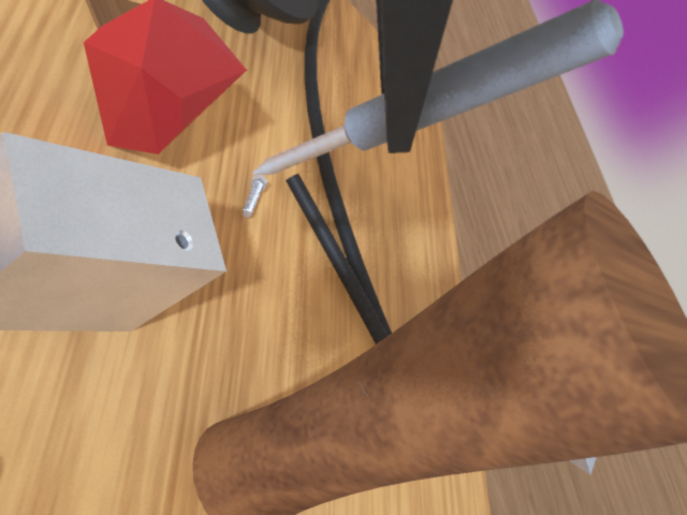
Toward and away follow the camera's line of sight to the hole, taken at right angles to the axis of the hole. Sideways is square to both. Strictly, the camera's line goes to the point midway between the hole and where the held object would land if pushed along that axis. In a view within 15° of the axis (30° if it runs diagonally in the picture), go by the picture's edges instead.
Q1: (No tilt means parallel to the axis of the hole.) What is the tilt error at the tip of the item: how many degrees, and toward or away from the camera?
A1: 12° away from the camera
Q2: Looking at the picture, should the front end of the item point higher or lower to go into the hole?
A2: lower
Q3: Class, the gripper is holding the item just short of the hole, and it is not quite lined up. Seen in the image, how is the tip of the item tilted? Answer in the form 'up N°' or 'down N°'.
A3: up 9°
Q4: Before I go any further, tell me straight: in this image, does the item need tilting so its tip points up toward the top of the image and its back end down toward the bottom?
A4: No
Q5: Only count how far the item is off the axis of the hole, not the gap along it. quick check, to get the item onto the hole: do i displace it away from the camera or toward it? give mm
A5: away from the camera, 2.3 mm
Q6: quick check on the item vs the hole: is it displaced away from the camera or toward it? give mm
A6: toward the camera, 2.3 mm
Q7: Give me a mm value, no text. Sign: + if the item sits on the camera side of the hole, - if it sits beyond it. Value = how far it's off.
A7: 2.3
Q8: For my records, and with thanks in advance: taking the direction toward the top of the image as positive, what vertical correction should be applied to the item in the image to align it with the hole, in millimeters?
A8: -3.6 mm
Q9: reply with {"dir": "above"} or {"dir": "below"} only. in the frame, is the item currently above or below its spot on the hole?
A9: {"dir": "above"}
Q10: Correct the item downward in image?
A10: Yes
